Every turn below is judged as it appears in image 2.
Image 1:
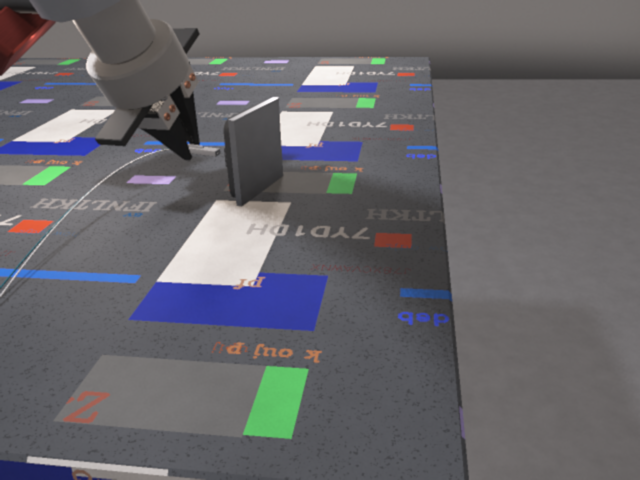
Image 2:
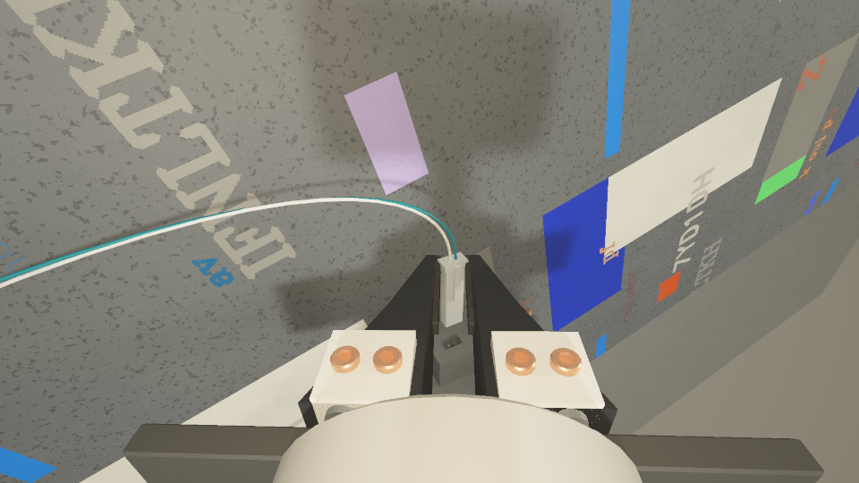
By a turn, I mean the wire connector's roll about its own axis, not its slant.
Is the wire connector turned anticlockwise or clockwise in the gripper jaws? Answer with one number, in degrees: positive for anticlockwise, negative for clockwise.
+28.7
